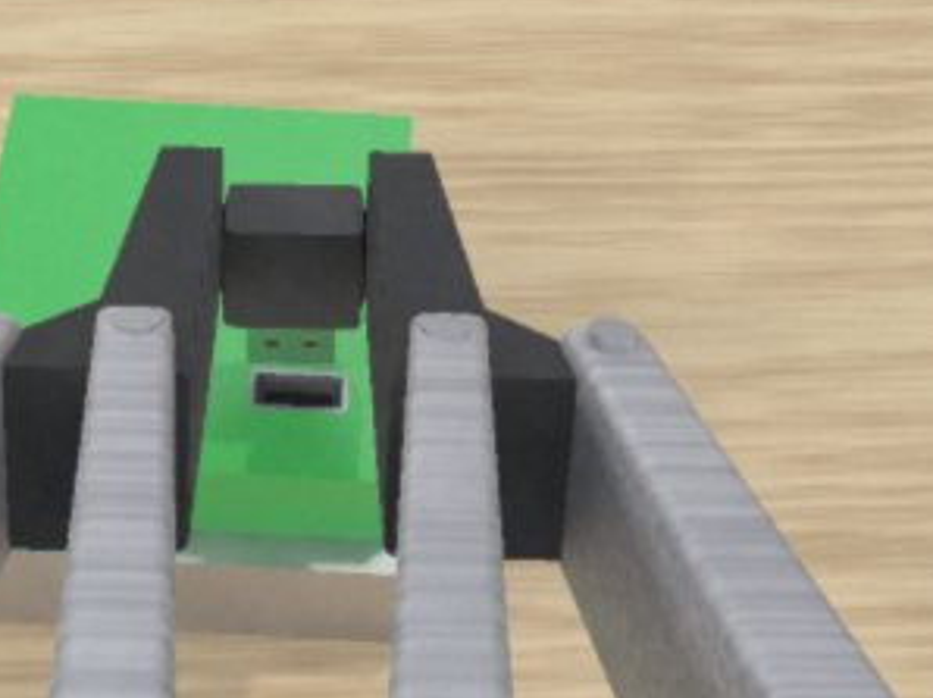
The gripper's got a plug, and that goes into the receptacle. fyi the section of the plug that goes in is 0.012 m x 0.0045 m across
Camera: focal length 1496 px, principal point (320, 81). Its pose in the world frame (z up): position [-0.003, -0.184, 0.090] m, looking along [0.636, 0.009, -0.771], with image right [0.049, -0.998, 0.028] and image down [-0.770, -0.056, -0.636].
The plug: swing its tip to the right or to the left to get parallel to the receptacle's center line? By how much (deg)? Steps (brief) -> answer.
Tip at (291, 350)
30 mm back along its center line: (294, 227)
If it were straight, that would be at (294, 227)
The difference has a component of 0.0 px to the right
At about 8.24 px/mm, that's 0.0 / 8.24 = 0.0 mm
Its top leans asin(0.0 / 30) = 0° that way
Answer: 0°

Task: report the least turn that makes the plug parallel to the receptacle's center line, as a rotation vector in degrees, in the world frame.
[0, 0, 0]

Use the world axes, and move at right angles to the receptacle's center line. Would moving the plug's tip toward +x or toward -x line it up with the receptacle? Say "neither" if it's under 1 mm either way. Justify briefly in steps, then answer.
Move to the right ≈ 1.2 mm, along [0.03, -1.00, 0.00]
Move away from the viewer ≈ -3.1 mm, along [1.00, 0.03, 0.00]
x: 1.2 × 0.03 + -3.1 × 1.0 = -3.1 mm
Answer: -x

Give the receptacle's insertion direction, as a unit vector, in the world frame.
[0.00, 0.00, -1.00]

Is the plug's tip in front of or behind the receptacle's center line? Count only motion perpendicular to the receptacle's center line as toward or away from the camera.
Behind

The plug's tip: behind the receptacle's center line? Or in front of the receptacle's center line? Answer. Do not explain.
Behind
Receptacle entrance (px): (298, 390)
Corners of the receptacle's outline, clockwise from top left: (255, 372), (343, 377), (342, 409), (252, 404)
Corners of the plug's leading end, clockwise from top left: (247, 334), (335, 336), (334, 365), (246, 363)
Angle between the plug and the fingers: 58°
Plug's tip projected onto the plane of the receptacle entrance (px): (290, 370)
